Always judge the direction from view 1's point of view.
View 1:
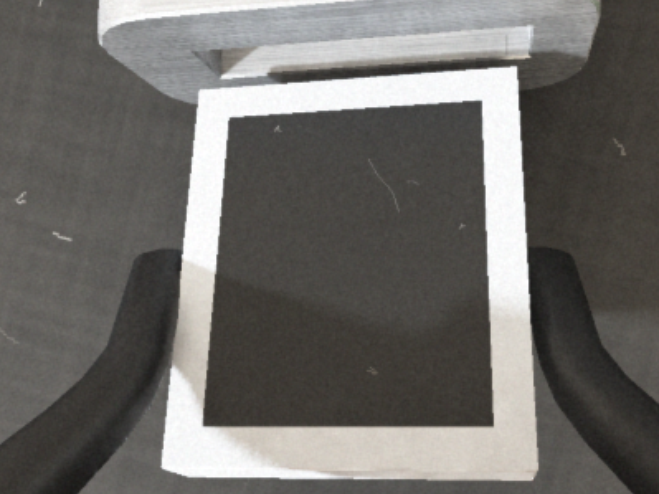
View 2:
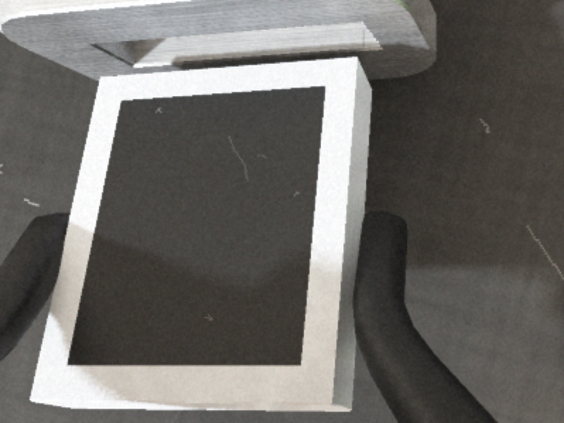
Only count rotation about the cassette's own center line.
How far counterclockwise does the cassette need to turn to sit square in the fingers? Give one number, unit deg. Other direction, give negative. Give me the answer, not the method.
-9
